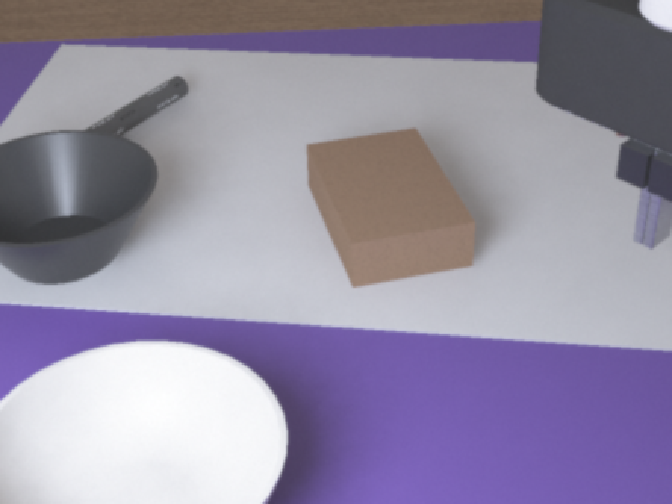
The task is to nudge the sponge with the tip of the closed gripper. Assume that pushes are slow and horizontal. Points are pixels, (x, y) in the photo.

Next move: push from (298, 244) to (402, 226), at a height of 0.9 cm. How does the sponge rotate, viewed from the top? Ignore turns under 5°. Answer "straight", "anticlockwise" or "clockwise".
anticlockwise
